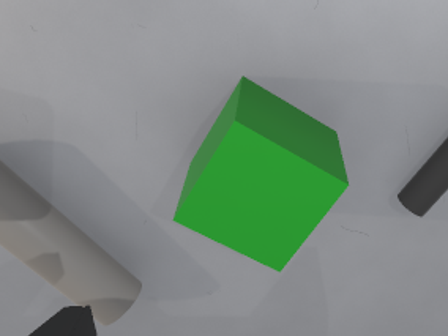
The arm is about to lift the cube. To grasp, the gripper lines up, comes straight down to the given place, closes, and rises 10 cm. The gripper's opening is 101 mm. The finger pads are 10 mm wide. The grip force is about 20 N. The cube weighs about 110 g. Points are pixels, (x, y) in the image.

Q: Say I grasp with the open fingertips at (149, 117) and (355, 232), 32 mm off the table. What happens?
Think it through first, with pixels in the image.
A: Way in: clear.
The fingers overlap it by 18 mm from their tips.
Width at the pads: 49 mm
Once gripped, the pads press on it head-on.
Weight: about 110 g
Center of mass: (261, 172), 1 mm horizontally from the middle of where it's gripped
The pads can hold that.
Answer: It's held firmly, and lifts cleanly.
